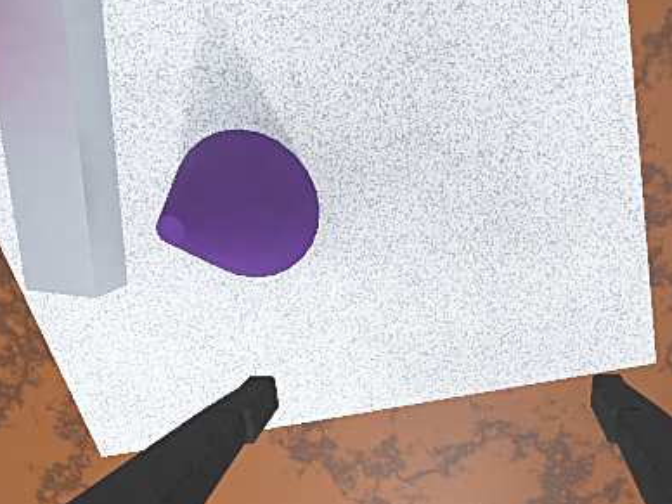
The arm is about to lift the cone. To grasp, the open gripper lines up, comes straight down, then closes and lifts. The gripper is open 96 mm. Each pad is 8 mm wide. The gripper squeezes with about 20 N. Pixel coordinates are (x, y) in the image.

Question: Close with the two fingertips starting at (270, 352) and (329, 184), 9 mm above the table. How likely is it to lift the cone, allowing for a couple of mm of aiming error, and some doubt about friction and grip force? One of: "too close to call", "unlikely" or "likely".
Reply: unlikely
